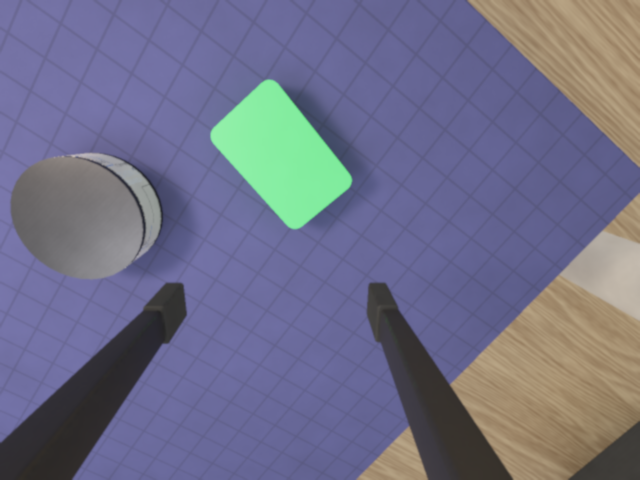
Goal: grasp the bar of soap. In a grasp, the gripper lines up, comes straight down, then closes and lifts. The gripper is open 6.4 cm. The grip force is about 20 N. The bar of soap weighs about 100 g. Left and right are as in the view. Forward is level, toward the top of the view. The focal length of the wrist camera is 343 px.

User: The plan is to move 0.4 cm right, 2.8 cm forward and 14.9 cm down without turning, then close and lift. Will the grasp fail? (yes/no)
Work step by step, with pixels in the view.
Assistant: Open fingertips: (253, 169) and (340, 171)
Their height above the table: 0.5 cm
Way in: a finger hits the bar of soap at (343, 167).
Answer: yes
